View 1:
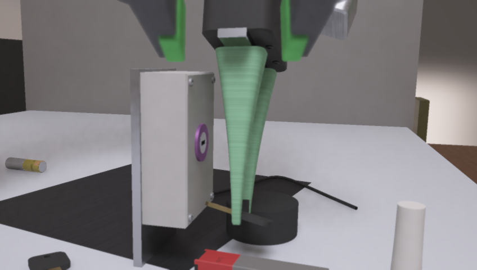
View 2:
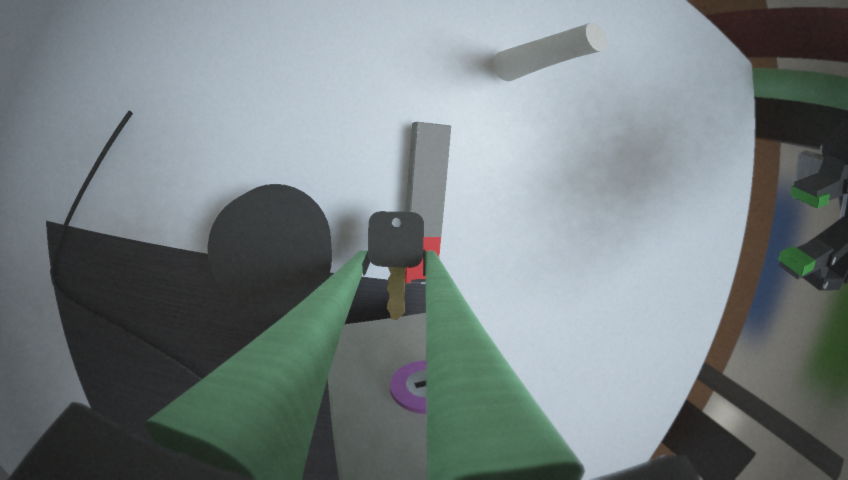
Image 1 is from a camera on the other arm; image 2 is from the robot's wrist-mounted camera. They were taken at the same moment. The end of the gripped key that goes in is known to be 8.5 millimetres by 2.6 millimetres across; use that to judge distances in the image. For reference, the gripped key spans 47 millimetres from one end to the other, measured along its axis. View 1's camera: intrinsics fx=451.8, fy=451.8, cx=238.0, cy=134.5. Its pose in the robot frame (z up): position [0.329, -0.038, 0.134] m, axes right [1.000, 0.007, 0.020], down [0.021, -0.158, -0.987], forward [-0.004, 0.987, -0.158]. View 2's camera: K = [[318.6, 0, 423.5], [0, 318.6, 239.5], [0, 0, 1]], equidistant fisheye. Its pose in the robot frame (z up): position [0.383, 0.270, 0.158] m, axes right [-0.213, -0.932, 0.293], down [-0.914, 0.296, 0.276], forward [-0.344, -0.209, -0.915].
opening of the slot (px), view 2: [427, 383]

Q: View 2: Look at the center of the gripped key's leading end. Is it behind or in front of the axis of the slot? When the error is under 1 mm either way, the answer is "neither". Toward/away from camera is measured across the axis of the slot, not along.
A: behind

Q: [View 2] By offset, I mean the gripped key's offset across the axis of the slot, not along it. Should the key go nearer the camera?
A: Yes
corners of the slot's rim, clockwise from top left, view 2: [413, 382], [438, 377], [441, 383], [416, 388]

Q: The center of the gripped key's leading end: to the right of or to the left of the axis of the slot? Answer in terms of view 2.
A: left

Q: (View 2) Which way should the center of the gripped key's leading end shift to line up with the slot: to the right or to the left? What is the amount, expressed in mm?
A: 11.6 mm right
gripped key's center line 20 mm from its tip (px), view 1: [232, 211]
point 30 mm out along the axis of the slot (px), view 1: [246, 145]
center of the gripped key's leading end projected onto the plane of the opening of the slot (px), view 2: [394, 322]
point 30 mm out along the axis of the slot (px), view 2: [427, 307]
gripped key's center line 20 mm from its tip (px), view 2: [395, 275]
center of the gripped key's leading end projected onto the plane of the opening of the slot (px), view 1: [203, 202]

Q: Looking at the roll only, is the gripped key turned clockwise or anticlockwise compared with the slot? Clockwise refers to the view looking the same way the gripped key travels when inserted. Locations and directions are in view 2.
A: clockwise

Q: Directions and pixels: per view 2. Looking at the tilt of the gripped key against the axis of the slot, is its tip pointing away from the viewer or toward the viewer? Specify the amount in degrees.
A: 12° toward

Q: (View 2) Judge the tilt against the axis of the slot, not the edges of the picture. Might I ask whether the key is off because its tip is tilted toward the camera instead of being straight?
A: Yes
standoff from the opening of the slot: 1.8 mm
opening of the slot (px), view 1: [203, 142]
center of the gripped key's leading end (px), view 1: [206, 202]

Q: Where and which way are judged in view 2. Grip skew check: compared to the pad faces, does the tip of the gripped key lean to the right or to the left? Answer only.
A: left
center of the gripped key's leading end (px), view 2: [394, 318]

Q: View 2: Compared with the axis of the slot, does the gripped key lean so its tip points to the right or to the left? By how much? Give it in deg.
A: 3° left
